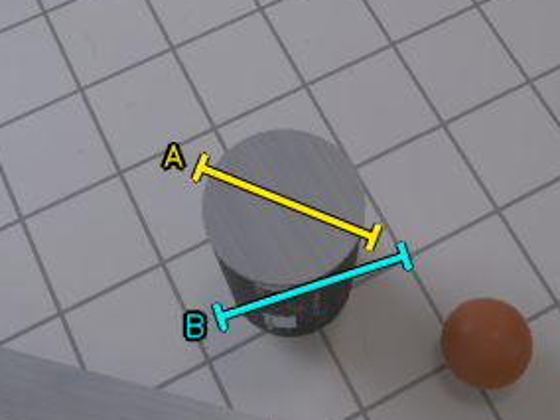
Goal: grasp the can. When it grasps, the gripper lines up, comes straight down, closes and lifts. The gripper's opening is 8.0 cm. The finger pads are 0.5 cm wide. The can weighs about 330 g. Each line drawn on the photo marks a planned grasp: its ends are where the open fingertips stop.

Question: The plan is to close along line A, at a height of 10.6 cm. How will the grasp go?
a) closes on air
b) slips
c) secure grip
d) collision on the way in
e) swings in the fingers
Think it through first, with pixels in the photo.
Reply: Open fingertips: (200, 167) and (373, 237)
Way in: clear.
The fingers overlap it by 1.6 cm from their tips.
Width at the pads: 6.5 cm
Once gripped, the pads press on it about 5° from head-on.
Weight: about 330 g
Center of mass: (287, 245), 0.6 cm horizontally from the middle of where it's gripped
The pads can hold that.
Answer: c
